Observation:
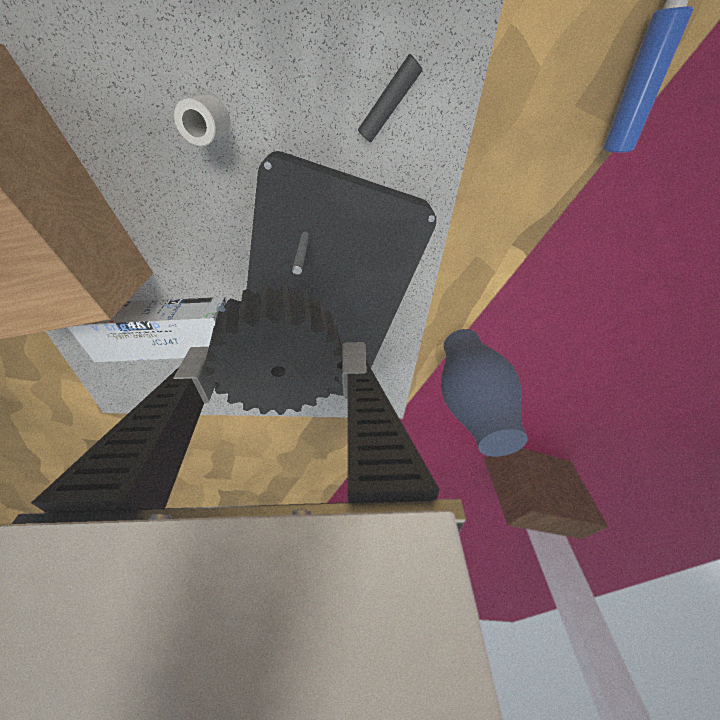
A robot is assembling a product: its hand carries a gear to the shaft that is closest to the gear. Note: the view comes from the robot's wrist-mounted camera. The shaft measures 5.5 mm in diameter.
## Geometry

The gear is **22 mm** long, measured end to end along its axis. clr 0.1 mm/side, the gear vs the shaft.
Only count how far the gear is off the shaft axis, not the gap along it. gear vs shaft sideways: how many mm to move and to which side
1.1 mm, right

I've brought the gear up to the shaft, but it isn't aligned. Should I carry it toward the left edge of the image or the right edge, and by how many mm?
The right edge, 1.1 mm

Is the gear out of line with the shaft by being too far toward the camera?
No

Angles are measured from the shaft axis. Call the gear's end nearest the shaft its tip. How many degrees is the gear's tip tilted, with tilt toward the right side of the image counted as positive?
-9°
